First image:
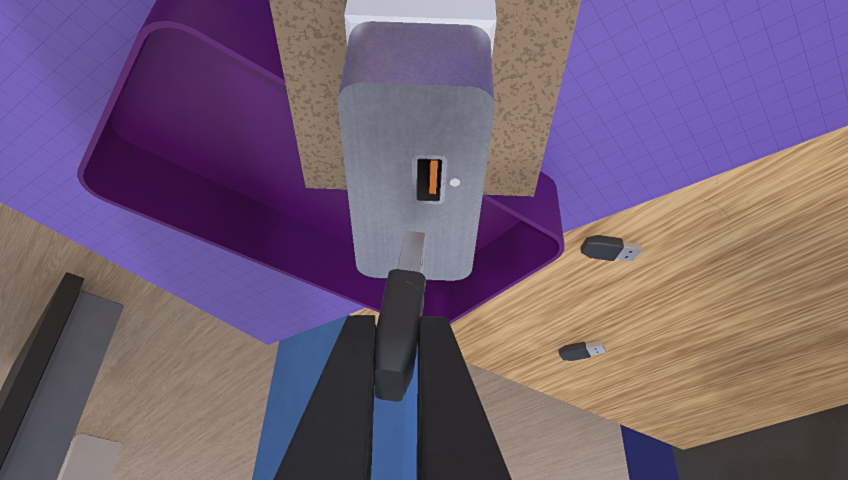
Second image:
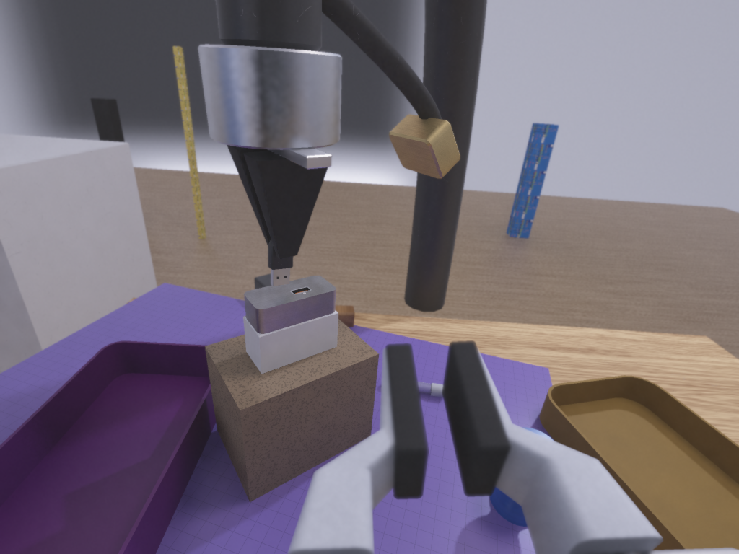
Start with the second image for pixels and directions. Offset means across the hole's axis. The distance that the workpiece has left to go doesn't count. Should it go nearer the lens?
No

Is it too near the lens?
Yes

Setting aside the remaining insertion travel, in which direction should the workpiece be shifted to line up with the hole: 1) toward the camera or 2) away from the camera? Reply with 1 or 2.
2

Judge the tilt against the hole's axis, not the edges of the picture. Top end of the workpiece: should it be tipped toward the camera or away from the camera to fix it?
toward

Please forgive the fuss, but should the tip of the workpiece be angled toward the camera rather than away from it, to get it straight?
No

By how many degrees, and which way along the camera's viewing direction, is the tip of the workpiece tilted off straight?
7° toward the camera

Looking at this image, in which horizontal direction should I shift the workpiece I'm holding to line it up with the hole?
To the right.

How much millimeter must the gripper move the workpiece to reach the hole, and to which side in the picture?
13.9 mm to the right

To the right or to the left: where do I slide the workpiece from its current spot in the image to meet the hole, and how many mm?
To the right, 13.9 mm

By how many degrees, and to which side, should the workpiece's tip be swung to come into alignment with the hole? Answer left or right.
3 degrees, right
